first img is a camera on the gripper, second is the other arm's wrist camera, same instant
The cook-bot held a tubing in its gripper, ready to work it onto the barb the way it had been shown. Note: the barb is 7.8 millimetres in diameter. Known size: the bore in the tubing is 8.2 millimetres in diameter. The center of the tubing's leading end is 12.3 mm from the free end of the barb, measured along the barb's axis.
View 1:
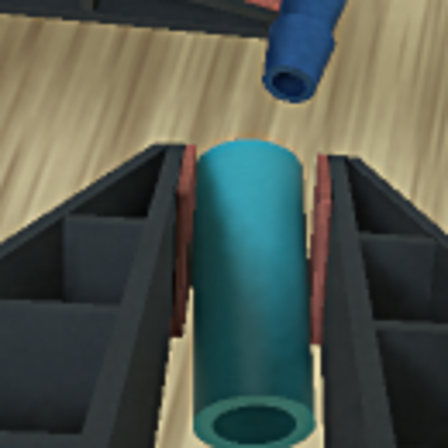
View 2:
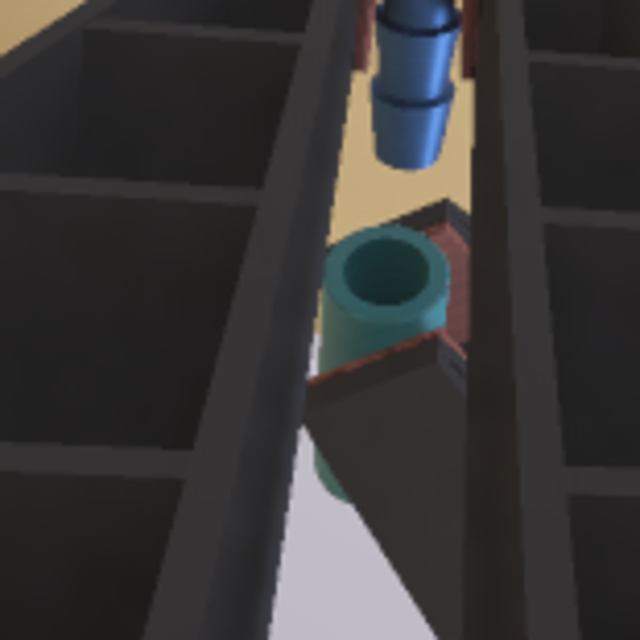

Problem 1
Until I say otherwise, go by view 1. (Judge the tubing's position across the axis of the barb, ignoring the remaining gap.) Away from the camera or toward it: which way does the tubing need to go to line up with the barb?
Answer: toward

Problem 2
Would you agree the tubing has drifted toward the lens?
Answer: No

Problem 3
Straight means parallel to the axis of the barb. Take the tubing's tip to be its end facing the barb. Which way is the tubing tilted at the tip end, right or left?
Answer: Left

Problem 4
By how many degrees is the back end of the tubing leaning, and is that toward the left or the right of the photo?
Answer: 14°, toward the right.
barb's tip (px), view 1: (289, 84)
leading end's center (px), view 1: (248, 172)
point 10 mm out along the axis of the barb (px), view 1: (269, 153)
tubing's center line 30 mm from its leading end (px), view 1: (254, 418)
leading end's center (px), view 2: (386, 271)
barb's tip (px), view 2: (407, 152)
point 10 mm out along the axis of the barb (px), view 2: (399, 240)
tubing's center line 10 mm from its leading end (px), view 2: (381, 336)
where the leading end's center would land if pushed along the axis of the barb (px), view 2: (395, 162)
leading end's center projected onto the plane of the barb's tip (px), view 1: (272, 87)

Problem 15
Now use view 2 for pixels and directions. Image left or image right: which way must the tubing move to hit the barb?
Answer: Image right

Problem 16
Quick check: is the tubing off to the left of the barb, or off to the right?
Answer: It's off to the left.
